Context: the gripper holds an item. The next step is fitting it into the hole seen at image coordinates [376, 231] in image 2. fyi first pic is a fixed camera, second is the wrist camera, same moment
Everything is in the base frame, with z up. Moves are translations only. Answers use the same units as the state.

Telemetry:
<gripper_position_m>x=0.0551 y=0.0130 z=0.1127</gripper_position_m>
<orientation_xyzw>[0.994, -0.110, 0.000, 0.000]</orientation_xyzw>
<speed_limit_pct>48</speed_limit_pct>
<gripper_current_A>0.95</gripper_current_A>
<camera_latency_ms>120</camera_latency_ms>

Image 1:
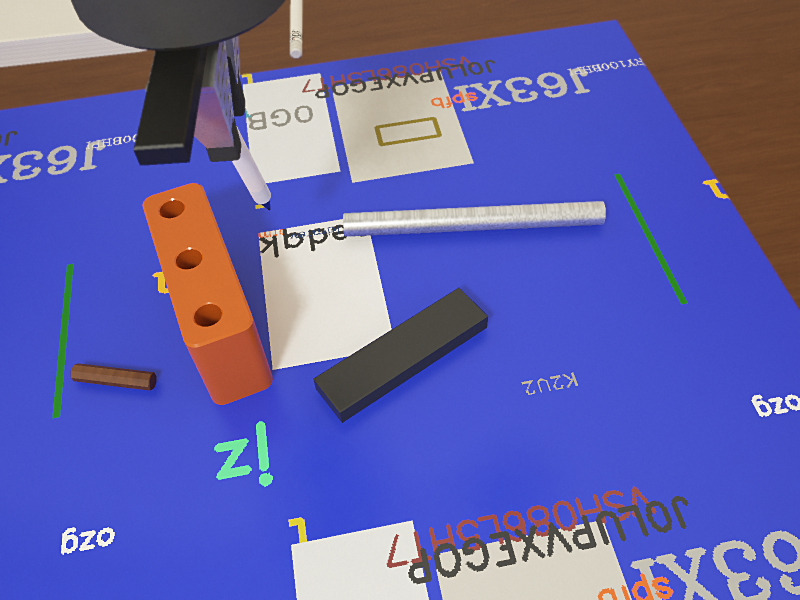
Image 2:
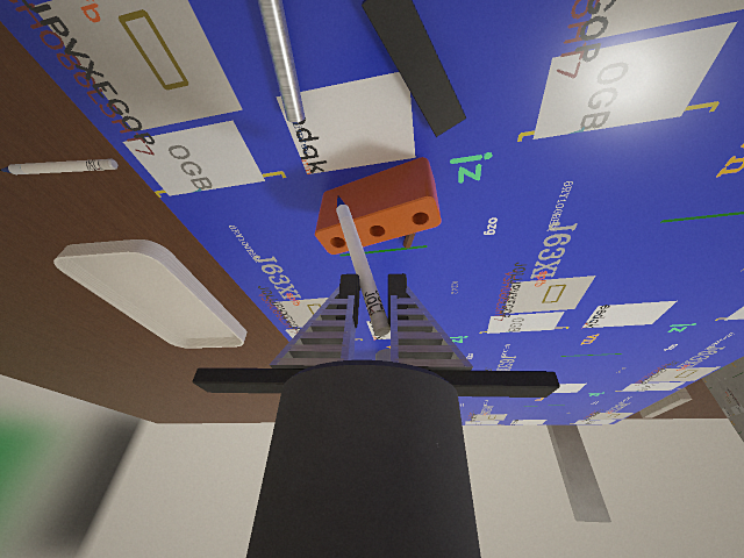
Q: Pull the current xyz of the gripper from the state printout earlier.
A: x=0.0551 y=0.0130 z=0.1127
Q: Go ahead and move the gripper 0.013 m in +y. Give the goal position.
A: x=0.0551 y=0.0260 z=0.1127
